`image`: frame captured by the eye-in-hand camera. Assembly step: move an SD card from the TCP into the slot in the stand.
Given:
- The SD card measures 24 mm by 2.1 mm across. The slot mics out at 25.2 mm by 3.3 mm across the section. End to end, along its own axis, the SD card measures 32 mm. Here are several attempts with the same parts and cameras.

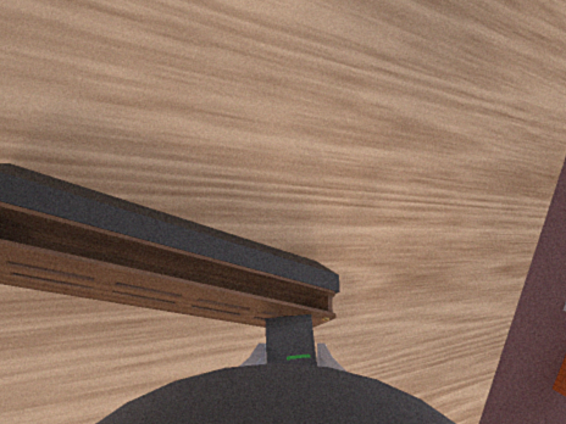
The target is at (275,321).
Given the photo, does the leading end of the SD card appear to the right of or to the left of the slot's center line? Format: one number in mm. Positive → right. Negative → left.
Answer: 7

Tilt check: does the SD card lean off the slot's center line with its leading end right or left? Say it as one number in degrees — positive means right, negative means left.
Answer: -5

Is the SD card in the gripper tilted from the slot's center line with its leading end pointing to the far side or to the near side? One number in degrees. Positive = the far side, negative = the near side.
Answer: 3

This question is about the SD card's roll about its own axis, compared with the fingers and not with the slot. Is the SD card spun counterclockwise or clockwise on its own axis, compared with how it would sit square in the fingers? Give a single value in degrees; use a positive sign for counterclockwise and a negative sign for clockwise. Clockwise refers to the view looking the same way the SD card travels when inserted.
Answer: 0

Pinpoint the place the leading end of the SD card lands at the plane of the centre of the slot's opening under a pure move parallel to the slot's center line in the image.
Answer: (288,314)

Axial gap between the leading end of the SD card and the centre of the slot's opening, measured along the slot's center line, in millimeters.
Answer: 1 mm

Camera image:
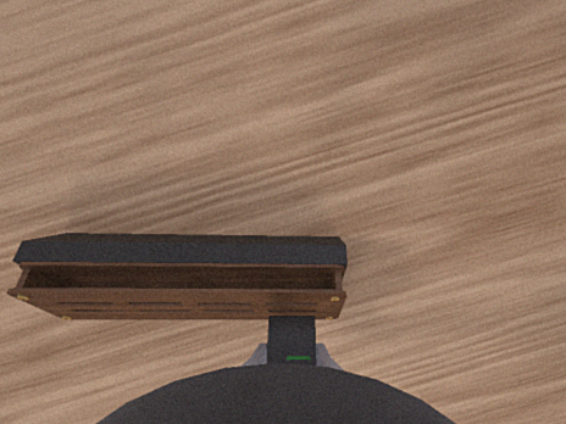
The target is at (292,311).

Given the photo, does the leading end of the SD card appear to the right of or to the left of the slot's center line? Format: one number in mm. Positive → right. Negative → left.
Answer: 0

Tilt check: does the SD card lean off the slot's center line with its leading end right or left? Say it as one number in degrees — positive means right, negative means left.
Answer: 0

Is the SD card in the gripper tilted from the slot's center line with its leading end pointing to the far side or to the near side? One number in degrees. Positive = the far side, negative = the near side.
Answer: 0

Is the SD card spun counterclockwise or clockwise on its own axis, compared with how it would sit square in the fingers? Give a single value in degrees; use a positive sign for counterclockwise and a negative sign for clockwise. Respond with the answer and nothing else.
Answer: 0

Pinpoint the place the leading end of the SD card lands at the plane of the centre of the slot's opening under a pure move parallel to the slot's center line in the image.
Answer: (292,311)

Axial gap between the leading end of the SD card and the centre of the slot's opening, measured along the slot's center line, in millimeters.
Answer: 3 mm

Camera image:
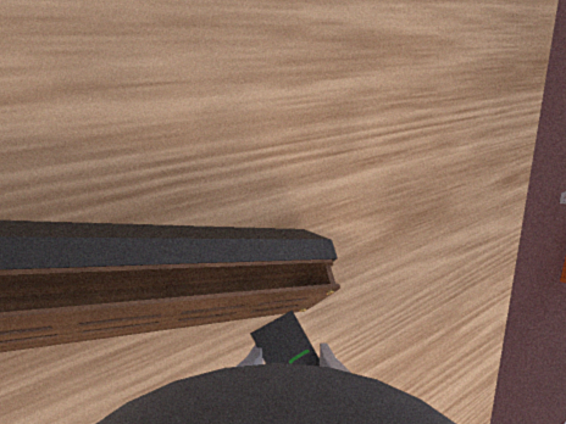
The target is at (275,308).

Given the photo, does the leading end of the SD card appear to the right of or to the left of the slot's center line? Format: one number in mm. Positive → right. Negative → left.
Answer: -4

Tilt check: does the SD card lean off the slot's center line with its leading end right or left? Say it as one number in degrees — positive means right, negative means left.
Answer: -16

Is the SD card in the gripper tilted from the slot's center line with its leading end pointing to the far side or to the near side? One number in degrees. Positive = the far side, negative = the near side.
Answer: -8

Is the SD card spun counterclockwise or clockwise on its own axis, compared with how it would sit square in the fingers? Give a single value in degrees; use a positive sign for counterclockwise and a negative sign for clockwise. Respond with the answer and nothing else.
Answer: -16

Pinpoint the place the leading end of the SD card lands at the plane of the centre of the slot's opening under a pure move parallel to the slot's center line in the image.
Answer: (269,310)

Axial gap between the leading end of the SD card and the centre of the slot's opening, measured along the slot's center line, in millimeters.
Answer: 6 mm

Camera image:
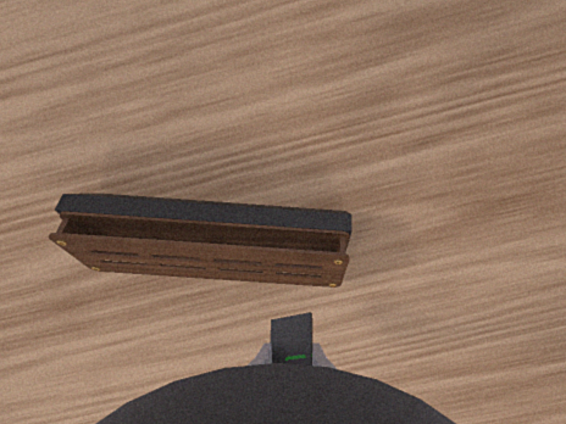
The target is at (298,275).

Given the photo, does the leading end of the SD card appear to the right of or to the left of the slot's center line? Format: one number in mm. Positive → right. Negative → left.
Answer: -2

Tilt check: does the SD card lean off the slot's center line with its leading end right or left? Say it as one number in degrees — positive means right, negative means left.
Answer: -4

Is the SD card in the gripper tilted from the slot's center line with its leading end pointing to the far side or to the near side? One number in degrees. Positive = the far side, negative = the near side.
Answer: 0

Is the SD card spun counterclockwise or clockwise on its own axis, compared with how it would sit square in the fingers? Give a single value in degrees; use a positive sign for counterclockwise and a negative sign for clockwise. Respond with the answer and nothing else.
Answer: 31

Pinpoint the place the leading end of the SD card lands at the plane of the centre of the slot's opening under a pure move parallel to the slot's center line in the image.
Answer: (295,271)

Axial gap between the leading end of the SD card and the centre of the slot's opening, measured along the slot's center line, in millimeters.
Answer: 26 mm

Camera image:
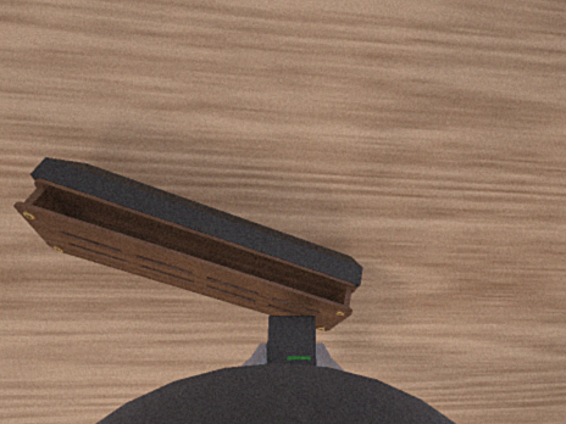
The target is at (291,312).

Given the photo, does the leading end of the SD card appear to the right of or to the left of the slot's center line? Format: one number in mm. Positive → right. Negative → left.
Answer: 1

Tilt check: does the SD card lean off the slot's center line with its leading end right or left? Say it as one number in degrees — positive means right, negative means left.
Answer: -13

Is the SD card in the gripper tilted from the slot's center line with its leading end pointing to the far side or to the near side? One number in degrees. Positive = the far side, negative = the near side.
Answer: -1

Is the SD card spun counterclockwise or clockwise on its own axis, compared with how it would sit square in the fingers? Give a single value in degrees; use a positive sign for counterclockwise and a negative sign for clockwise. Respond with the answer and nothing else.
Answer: 0

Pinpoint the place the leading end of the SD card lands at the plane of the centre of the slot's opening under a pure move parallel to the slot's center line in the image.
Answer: (293,310)

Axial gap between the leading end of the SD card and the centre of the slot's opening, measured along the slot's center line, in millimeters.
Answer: 3 mm

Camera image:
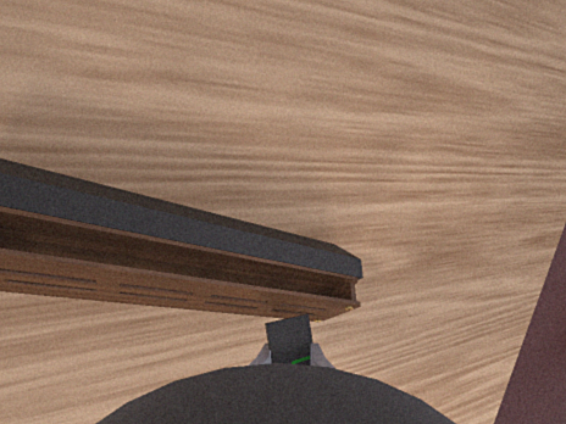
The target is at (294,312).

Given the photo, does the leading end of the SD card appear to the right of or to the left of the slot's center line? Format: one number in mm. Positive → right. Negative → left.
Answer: -4

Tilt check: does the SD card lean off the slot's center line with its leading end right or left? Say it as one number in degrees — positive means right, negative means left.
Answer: -8

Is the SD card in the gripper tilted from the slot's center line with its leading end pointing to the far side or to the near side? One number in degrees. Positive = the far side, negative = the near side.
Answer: -18

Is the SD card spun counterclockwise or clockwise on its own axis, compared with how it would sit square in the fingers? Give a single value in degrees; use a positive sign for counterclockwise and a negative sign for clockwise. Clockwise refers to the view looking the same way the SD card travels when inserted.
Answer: -32

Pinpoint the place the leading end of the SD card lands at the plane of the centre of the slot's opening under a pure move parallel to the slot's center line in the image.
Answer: (287,309)

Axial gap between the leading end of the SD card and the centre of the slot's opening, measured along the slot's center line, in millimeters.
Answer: 4 mm

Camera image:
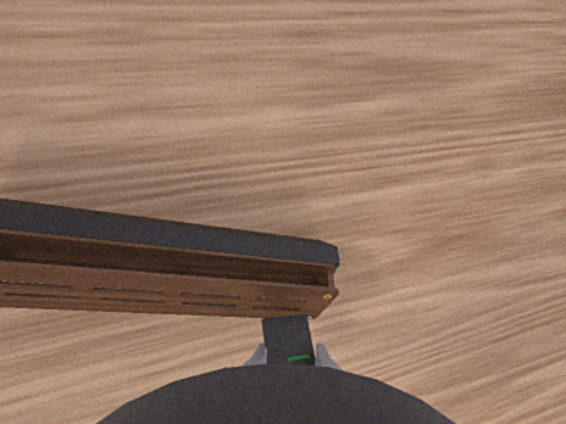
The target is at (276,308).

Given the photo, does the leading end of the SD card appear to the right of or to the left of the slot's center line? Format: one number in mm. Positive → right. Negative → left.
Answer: 4

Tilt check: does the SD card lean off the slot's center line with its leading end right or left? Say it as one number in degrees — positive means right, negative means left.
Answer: -7

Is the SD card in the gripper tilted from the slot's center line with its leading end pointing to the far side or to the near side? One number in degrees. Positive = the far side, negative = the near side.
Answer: -6

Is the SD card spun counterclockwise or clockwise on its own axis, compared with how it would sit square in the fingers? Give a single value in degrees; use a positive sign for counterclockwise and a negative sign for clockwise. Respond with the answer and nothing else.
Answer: -17

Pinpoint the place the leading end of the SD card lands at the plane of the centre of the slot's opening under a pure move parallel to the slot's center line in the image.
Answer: (284,309)

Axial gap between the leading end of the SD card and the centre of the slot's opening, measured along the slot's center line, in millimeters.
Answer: 4 mm

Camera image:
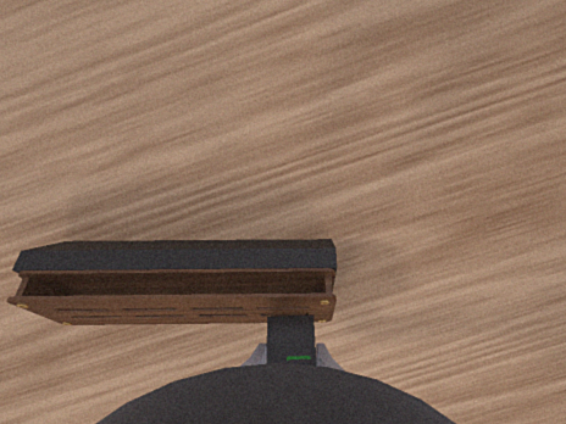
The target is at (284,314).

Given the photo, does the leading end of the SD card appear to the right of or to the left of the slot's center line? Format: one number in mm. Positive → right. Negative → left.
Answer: 3

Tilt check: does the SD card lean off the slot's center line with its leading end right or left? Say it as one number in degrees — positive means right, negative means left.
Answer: -2

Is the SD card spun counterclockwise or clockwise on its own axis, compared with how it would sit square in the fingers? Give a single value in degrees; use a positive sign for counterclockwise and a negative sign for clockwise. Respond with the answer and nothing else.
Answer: 0

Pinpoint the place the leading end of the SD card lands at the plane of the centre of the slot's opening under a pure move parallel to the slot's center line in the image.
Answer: (290,313)

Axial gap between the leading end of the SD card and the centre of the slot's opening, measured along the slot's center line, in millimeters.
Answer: 1 mm
